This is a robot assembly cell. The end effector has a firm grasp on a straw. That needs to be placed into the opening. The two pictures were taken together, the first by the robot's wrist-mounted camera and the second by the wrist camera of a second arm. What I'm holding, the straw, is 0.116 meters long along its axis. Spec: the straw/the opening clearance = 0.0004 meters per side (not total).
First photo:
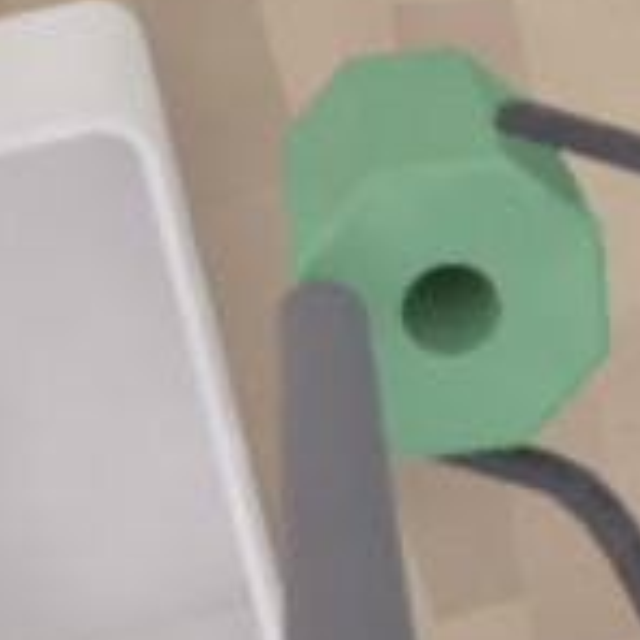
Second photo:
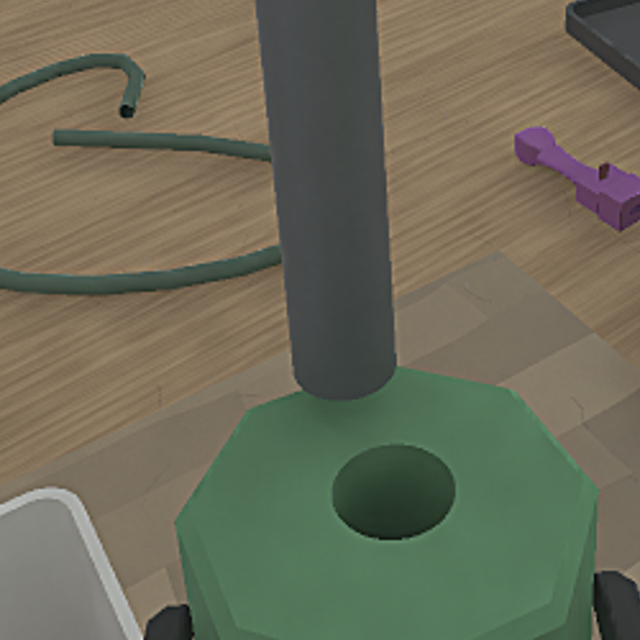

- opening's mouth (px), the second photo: [393, 490]
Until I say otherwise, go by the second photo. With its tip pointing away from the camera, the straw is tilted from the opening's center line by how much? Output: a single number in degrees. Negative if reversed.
-0.5
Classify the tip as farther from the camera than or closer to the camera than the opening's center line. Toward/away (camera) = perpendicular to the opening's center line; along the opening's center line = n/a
farther
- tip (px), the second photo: [344, 365]
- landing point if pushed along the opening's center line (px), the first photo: [319, 312]
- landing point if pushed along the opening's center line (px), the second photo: [346, 386]
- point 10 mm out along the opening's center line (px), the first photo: [462, 351]
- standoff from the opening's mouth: 2 mm
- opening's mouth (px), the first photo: [451, 310]
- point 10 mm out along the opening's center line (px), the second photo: [388, 392]
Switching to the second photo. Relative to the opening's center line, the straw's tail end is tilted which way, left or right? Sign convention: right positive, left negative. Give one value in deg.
-0.2
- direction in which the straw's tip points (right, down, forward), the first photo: [-0.08, -0.30, 0.95]
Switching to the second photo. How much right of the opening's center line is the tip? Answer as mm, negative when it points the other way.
-3
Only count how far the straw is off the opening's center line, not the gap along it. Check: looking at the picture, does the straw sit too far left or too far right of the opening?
Too far left
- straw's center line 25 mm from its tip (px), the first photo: [331, 439]
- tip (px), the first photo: [321, 322]
